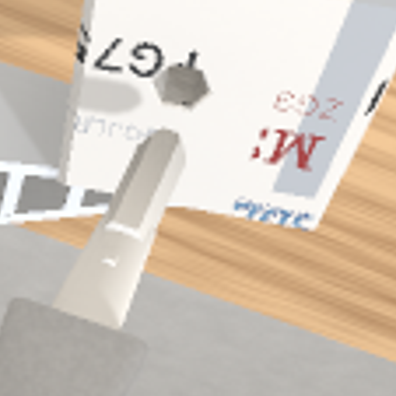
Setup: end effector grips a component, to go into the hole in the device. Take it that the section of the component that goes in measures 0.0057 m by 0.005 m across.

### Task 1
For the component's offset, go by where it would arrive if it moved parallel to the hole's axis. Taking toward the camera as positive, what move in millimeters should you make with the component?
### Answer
1.9 mm
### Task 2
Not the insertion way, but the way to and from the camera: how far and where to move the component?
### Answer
1.9 mm closer to the camera
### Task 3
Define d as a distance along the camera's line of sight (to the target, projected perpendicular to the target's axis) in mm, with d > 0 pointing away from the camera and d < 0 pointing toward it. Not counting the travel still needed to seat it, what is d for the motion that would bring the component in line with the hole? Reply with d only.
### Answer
-1.9
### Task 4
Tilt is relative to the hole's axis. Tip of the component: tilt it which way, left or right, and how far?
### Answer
9° to the left
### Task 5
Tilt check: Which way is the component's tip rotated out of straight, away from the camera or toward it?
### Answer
The tip is rotated 9° away from the camera.
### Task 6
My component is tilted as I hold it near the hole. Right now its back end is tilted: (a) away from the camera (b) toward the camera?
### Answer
b
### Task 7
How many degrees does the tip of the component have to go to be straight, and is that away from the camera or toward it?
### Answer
9°, toward the camera
